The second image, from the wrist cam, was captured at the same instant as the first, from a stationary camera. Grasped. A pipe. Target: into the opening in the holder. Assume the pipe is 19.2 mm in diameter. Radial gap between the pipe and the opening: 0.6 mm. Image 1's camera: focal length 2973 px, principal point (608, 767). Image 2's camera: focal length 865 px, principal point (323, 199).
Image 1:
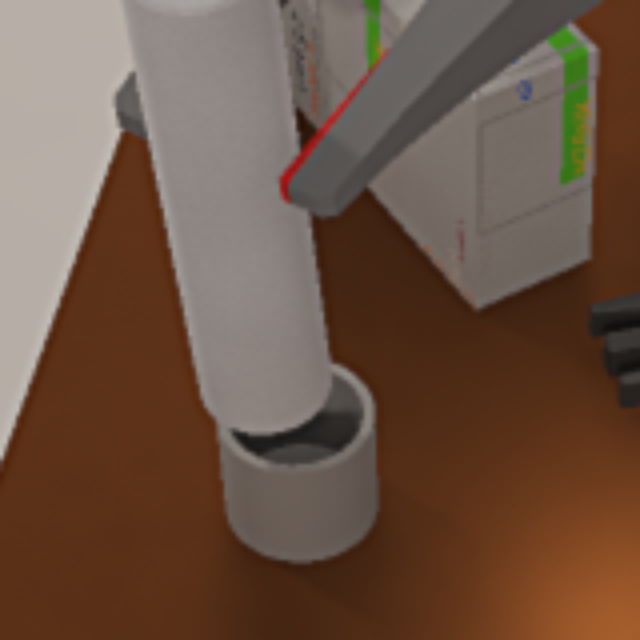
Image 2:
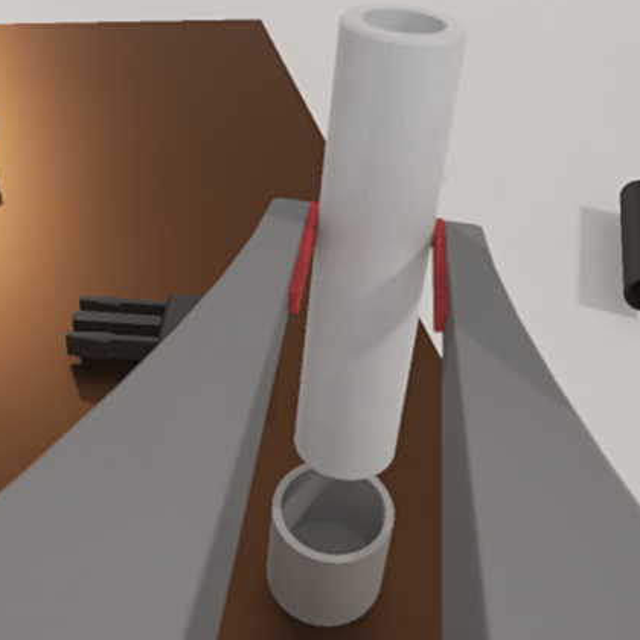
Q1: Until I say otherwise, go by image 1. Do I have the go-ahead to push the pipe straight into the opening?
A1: Not yet. Swing the pipe's upper end 3 degrees right and 4 degrees away from the camera, pivoting on its tip. Move the pipe 0.004 m right and 0.004 m away from the camera. Then push it straight in.
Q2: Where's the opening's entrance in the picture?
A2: (295, 414)
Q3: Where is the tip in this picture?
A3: (266, 381)
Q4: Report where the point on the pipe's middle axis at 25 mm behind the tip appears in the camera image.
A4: (246, 267)
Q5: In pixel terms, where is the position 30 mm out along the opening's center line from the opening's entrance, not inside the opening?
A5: (285, 269)
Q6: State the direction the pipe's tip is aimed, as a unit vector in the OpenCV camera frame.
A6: [0.01, 0.52, 0.85]
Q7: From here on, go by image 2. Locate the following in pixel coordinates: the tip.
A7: (344, 441)
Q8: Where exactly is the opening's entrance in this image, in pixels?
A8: (333, 508)
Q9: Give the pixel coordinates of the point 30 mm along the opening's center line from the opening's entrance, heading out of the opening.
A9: (349, 397)
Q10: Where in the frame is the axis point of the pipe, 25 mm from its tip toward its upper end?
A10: (359, 336)
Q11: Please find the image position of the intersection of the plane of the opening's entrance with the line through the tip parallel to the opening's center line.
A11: (338, 483)
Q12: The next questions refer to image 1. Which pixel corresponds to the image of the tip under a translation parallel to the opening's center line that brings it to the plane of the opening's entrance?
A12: (270, 438)
